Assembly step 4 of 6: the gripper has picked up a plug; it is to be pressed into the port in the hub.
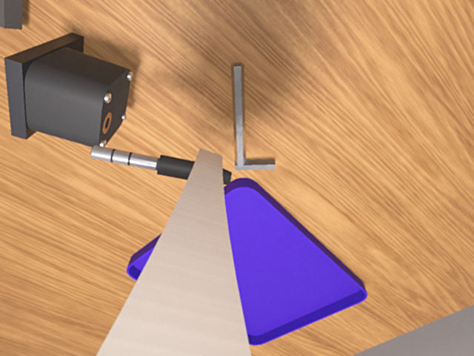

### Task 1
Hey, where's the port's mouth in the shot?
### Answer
[107, 123]
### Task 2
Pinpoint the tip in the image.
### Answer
[92, 151]
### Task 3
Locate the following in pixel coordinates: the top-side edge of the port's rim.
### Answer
[108, 117]
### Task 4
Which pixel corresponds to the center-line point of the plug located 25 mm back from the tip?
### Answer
[148, 162]
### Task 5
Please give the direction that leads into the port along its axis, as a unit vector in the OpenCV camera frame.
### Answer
[-0.94, -0.28, -0.19]
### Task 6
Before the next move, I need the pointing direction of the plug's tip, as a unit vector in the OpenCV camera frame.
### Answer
[-0.97, -0.19, -0.15]
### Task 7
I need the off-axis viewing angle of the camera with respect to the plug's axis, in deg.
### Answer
72.4
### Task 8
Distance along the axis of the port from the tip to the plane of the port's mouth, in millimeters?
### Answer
6.4 mm
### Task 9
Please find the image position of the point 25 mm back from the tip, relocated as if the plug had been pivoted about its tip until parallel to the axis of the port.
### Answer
[147, 167]
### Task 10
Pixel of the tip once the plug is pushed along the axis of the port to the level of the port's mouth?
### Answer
[77, 147]
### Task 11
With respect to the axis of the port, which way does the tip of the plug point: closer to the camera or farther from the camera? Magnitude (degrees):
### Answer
1.8° farther
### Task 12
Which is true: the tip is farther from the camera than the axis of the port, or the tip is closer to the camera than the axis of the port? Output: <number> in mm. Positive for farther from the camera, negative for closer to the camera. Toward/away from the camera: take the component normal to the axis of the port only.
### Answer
-35.3
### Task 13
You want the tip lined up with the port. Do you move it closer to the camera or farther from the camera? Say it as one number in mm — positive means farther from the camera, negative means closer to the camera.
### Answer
35.3
